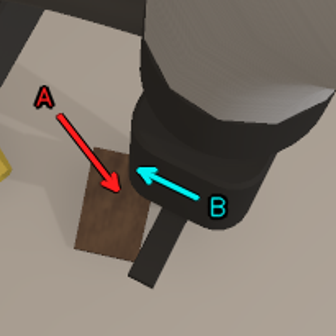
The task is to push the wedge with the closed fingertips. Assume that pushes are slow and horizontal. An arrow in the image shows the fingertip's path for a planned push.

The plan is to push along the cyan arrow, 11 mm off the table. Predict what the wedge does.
It slides, and turns counterclockwise by about 30° (seen from above).
